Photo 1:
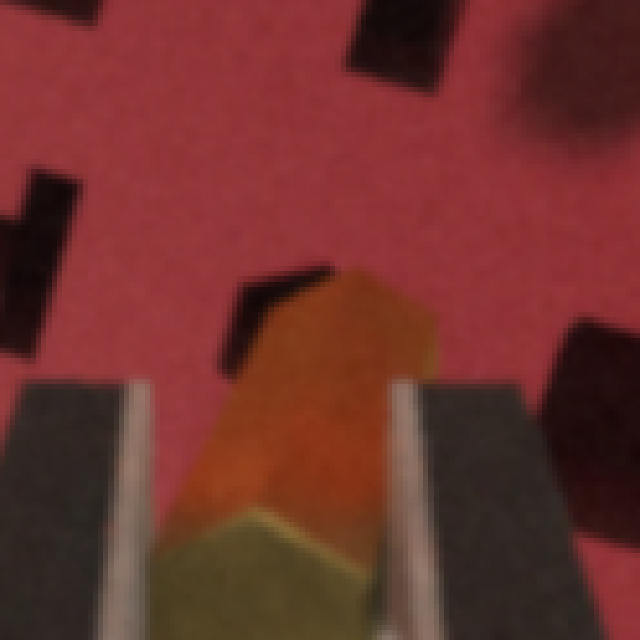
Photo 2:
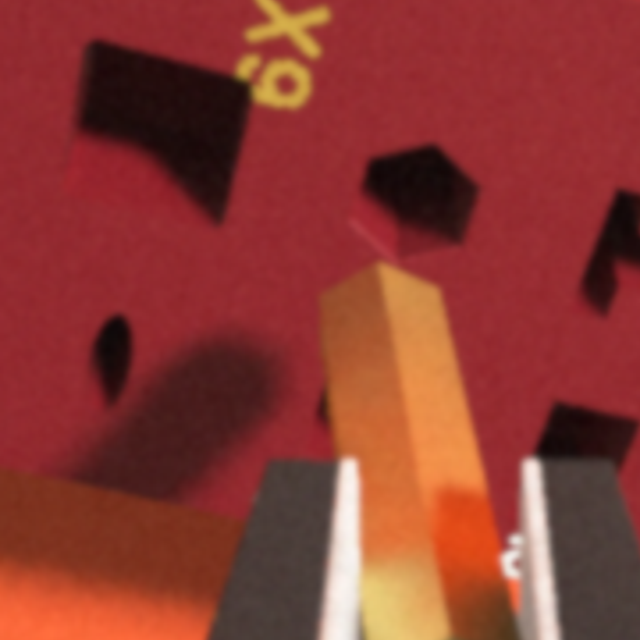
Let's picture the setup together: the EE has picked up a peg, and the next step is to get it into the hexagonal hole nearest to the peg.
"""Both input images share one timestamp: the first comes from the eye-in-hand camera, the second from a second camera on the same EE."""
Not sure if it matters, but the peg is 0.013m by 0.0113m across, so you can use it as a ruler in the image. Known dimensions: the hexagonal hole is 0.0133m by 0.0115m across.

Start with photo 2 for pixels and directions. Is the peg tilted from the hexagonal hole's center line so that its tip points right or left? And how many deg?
left, 5.1 degrees
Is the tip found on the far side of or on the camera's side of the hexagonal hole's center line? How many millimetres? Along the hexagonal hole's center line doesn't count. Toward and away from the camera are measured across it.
far side, 4.0 mm
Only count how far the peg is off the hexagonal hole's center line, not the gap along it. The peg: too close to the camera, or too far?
Too far
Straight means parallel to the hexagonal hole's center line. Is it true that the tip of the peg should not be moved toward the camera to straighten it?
Yes
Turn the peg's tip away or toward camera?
away
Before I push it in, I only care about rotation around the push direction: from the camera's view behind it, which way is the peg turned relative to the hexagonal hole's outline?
Counterclockwise
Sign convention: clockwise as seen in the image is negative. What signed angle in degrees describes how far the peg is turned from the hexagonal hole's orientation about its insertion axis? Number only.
16.5
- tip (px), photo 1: (355, 357)
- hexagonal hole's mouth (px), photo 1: (305, 345)
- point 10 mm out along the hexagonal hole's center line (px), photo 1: (301, 385)
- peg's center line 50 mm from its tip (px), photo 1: (261, 615)
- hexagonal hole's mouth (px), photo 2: (414, 204)
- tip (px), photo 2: (379, 320)
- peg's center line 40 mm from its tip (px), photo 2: (428, 591)
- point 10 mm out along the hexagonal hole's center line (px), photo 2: (417, 251)
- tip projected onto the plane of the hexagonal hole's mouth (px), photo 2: (378, 241)
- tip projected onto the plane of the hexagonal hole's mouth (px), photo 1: (356, 294)
